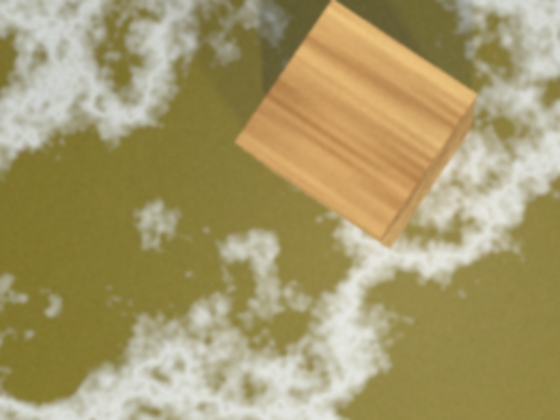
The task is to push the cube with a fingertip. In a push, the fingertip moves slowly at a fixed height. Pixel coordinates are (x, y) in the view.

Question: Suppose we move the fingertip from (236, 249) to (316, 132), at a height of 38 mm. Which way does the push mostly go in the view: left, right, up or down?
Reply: up

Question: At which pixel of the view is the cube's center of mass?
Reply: (363, 135)

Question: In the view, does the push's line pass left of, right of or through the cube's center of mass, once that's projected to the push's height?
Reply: Left of it

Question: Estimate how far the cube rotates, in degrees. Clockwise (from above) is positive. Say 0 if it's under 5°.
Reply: 35
